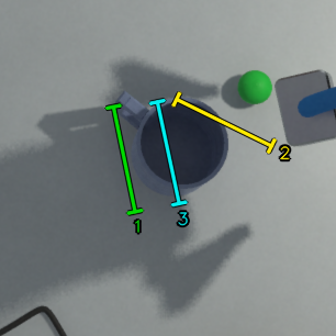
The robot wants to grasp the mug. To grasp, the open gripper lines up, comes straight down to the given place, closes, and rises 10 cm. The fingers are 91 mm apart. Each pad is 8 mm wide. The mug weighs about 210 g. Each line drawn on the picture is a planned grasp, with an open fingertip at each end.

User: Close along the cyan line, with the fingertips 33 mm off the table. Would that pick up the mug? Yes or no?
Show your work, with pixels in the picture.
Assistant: Open fingertips: (157, 101) and (179, 203)
Way in: clear.
The fingers overlap it by 55 mm from their tips.
Width at the pads: 74 mm
Once gripped, the pads press on it about 10° from head-on.
Weight: about 210 g
Center of mass: (171, 144), 7 mm horizontally from the middle of where it's gripped
The pads can hold that.
Answer: Yes
